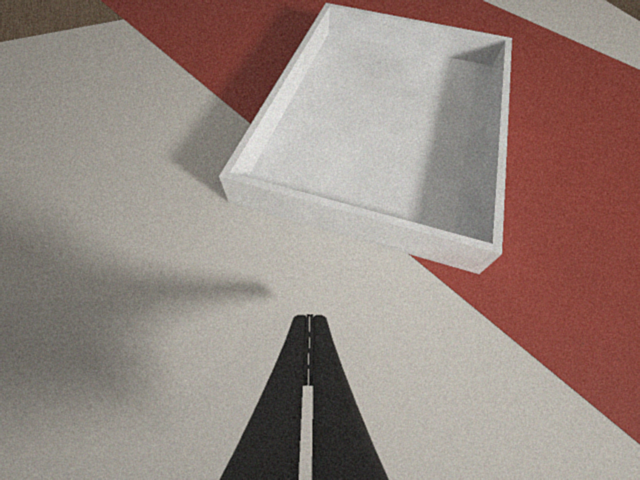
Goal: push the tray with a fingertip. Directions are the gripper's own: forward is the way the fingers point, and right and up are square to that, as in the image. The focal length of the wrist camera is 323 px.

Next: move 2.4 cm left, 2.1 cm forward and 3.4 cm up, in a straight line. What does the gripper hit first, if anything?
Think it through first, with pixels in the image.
Path of the gripper's tip: [309, 318] to [255, 222]
Height above the table: 1.5 cm to 2.8 cm
Nothing is in the way.
Answer: Nothing

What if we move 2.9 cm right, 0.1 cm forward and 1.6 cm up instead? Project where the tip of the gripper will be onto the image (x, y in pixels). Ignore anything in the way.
[384, 282]

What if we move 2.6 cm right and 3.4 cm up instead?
[381, 243]
